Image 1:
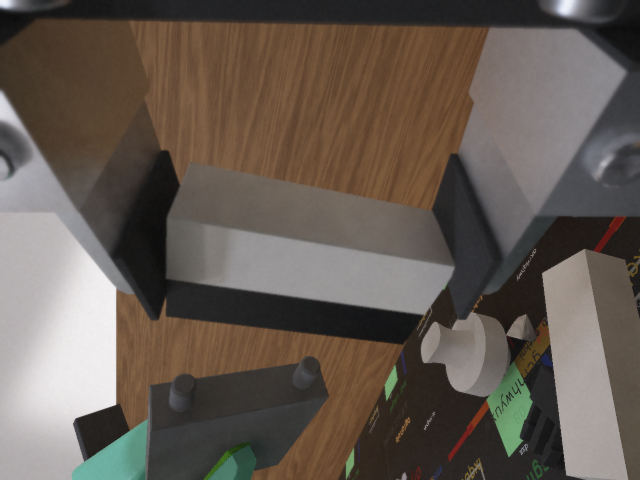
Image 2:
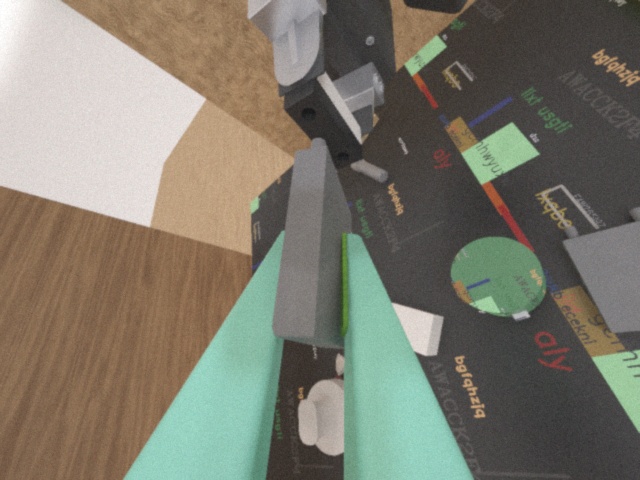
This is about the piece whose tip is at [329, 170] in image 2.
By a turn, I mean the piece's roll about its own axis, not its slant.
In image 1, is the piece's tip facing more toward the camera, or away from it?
Toward

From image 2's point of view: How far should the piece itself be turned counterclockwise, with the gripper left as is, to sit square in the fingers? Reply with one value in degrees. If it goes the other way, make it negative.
-18

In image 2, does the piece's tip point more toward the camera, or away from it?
Away
